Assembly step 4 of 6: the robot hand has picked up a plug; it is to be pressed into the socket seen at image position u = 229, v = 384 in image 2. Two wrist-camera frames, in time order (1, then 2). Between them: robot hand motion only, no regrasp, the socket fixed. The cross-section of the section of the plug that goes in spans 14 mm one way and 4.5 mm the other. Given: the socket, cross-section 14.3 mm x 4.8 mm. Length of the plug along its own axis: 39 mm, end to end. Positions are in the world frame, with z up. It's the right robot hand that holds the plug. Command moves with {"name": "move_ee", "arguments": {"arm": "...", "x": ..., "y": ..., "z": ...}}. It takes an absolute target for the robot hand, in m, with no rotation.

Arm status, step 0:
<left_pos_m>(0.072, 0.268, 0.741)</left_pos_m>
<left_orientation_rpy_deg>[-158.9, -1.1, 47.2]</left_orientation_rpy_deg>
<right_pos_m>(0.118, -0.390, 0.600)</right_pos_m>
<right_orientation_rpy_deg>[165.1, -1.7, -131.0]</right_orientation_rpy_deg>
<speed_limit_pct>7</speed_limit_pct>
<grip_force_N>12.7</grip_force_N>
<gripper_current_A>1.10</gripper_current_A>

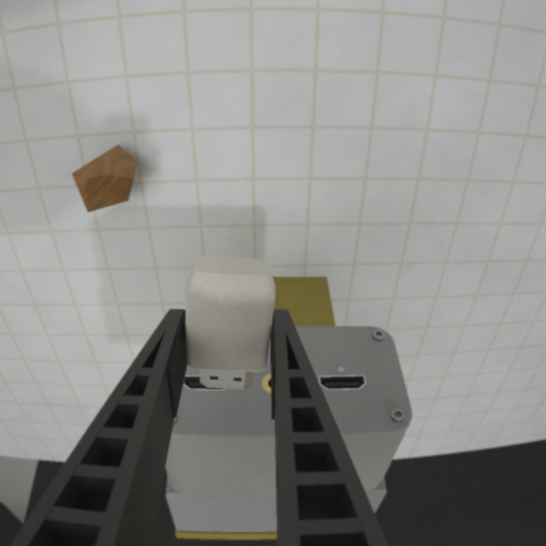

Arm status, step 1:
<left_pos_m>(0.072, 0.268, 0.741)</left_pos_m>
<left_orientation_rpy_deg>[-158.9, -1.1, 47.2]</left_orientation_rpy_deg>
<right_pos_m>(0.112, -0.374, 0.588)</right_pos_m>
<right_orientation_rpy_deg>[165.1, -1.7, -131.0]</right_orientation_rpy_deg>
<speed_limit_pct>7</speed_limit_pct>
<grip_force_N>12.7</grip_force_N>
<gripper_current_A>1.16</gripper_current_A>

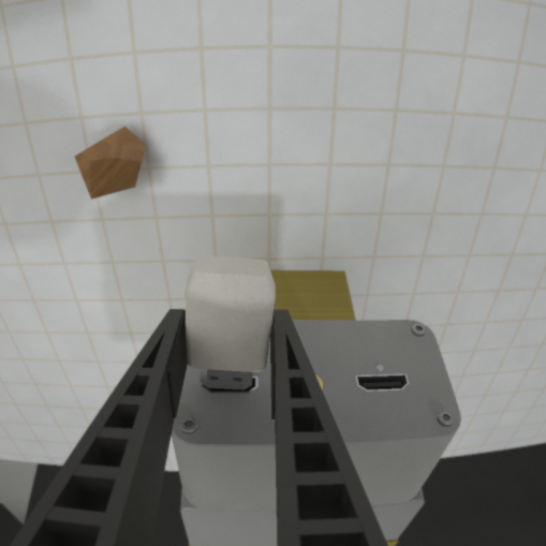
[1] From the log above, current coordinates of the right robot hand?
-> (0.112, -0.374, 0.588)
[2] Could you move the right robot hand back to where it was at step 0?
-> {"name": "move_ee", "arguments": {"arm": "right", "x": 0.118, "y": -0.390, "z": 0.600}}
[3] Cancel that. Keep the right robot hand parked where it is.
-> {"name": "move_ee", "arguments": {"arm": "right", "x": 0.112, "y": -0.374, "z": 0.588}}
